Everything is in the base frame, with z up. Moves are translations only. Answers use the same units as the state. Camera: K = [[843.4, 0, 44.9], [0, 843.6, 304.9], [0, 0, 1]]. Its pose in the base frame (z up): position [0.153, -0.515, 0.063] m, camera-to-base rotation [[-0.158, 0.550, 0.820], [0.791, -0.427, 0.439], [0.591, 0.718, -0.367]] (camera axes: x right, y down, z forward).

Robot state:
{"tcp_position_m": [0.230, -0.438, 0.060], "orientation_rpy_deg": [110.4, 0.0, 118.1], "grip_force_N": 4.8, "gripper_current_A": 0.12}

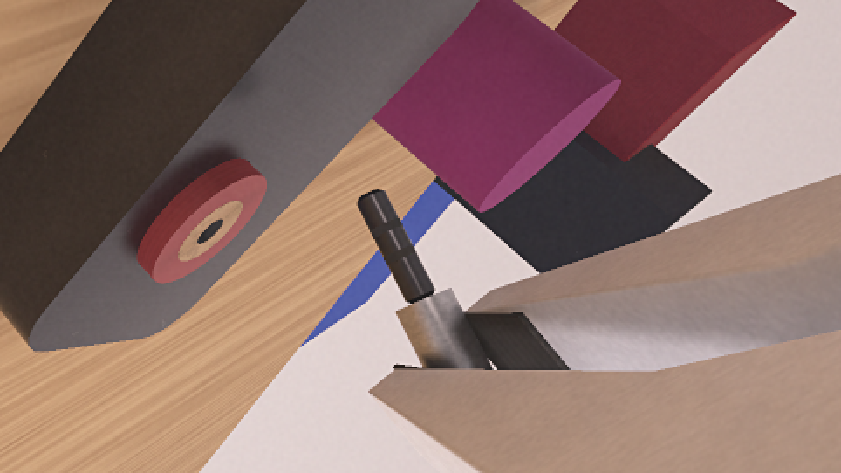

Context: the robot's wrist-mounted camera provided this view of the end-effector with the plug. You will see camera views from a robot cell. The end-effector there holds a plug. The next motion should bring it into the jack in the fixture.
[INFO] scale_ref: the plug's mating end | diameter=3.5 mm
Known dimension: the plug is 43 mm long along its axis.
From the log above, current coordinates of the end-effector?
[0.230, -0.438, 0.060]
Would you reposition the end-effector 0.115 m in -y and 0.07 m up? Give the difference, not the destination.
[0.000, -0.115, 0.070]
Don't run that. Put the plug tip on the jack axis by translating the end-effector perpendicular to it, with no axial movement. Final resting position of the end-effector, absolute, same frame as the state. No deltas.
[0.235, -0.455, 0.060]
